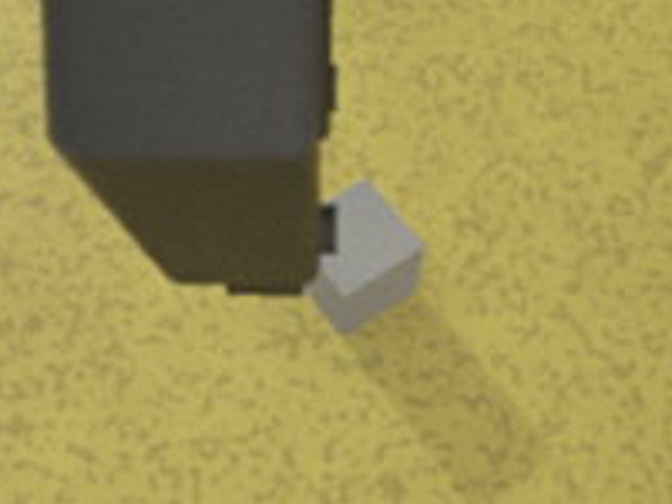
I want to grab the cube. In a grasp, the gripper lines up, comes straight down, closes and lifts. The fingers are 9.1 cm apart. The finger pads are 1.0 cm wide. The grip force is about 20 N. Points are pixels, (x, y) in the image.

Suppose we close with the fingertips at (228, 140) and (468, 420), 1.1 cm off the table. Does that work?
Yes
